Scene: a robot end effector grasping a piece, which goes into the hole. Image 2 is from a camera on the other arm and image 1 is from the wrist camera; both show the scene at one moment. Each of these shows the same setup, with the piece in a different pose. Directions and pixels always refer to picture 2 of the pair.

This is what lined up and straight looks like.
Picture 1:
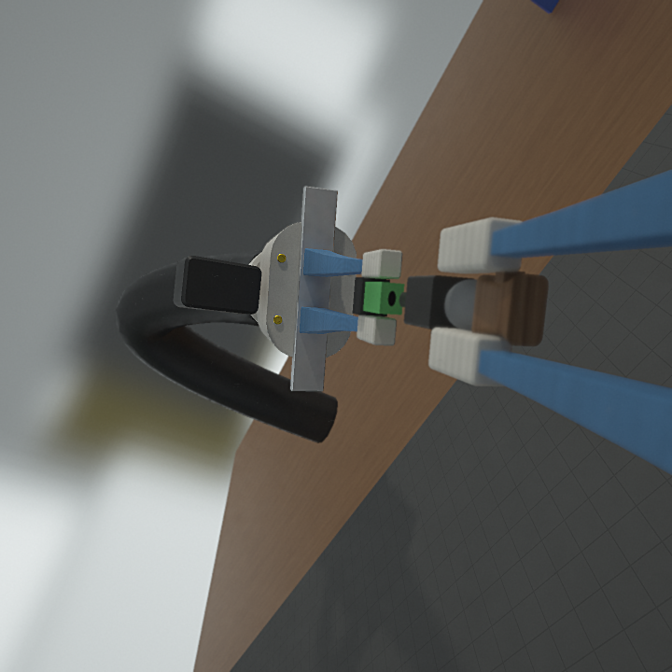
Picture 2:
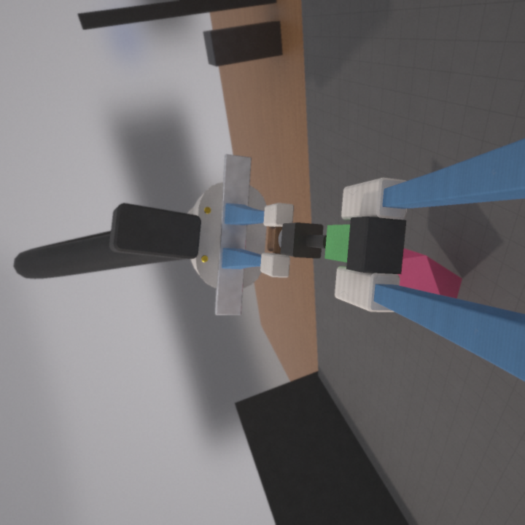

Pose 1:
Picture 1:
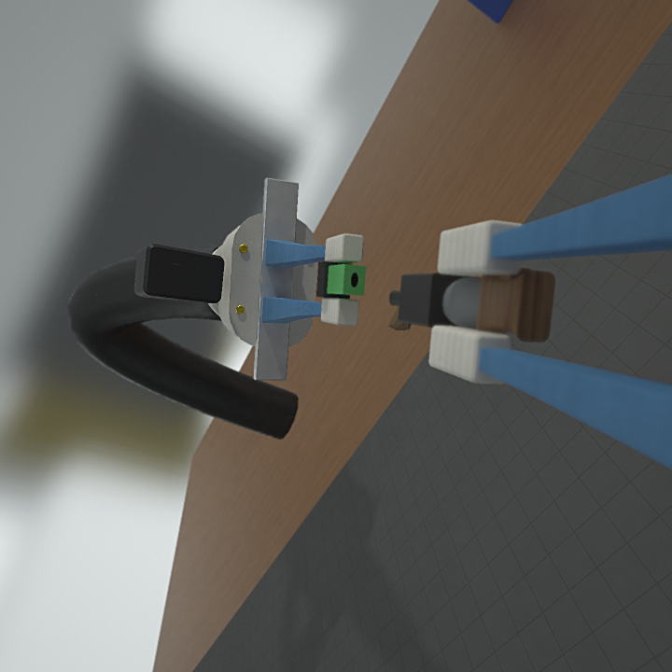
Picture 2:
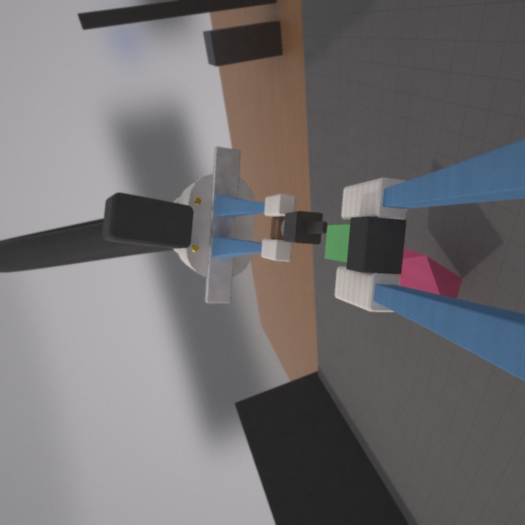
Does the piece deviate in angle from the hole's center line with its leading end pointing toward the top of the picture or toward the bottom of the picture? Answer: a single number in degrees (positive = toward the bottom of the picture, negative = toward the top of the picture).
0
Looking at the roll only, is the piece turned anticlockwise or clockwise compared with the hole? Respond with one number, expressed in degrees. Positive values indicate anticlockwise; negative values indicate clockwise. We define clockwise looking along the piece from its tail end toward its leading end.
0
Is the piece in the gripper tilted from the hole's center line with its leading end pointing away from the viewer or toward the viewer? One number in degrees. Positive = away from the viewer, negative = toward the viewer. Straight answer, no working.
0
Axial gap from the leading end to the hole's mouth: 19.3 mm

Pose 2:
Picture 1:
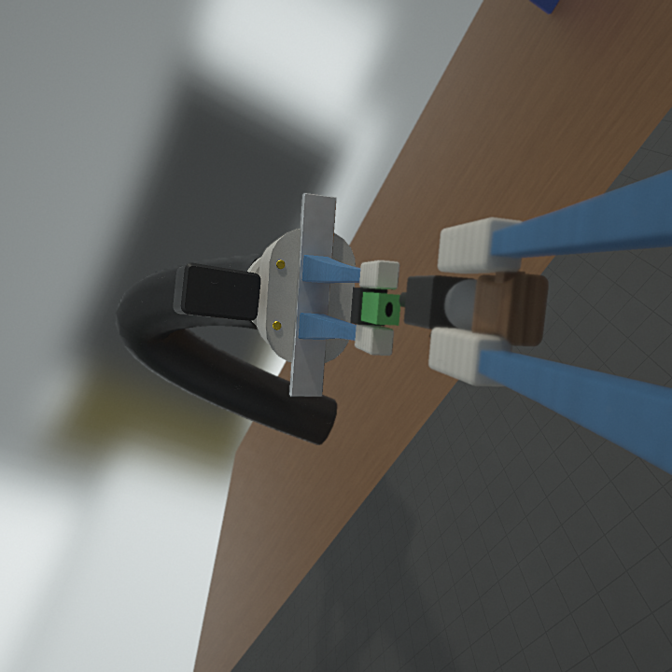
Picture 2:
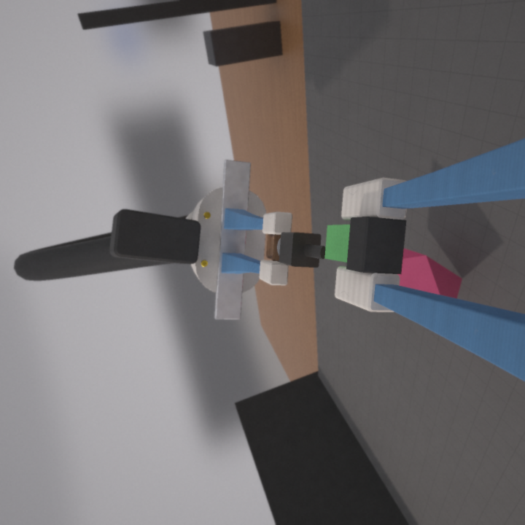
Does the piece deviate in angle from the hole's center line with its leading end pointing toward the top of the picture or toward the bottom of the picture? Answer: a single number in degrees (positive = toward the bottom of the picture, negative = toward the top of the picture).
0
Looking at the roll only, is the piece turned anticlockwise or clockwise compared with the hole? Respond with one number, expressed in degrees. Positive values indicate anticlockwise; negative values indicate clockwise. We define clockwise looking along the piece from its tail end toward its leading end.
0
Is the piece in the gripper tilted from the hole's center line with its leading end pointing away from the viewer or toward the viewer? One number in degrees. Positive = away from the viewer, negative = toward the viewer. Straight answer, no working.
0
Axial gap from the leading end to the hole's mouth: 9.7 mm

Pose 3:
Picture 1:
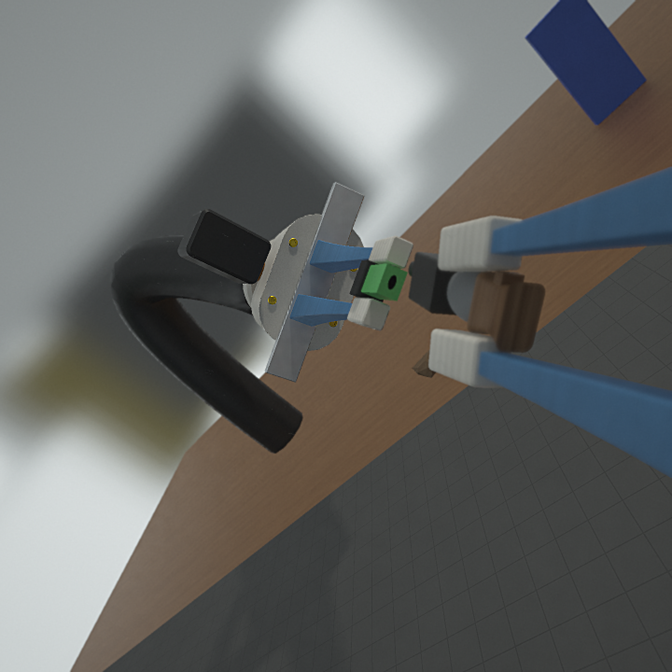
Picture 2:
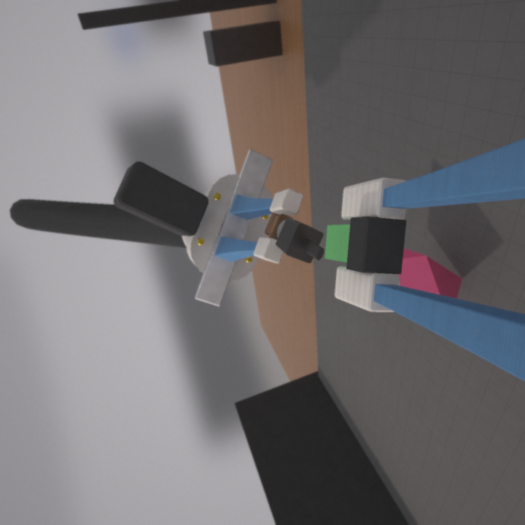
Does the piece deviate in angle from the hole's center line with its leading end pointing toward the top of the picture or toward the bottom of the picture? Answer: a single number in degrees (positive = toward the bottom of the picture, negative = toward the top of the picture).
+11
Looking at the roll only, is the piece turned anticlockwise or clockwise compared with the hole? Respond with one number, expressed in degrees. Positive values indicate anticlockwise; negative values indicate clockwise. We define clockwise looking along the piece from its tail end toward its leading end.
+17
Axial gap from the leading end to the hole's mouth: 11.6 mm

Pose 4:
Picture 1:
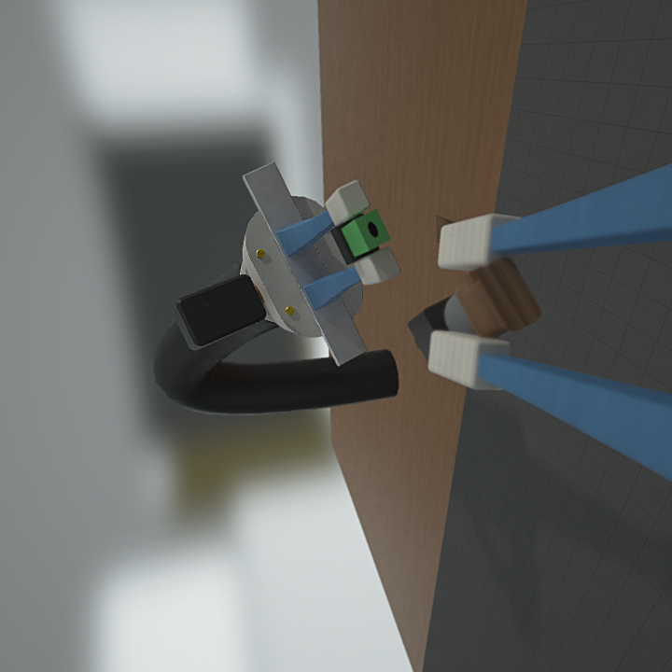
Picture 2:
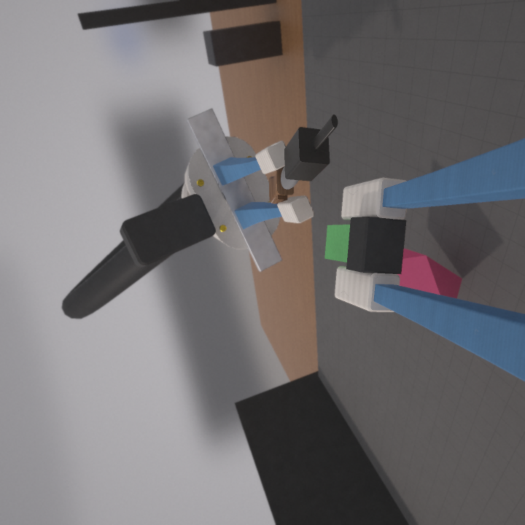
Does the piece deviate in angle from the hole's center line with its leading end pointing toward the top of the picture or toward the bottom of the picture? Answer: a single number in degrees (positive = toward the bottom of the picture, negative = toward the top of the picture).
-13
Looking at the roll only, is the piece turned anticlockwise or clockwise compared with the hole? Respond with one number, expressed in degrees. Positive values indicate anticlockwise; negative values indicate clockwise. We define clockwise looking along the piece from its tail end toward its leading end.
-1
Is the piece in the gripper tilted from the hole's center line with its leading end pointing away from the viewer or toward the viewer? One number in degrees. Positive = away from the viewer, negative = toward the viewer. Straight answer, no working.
+5
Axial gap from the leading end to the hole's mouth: 2.6 mm
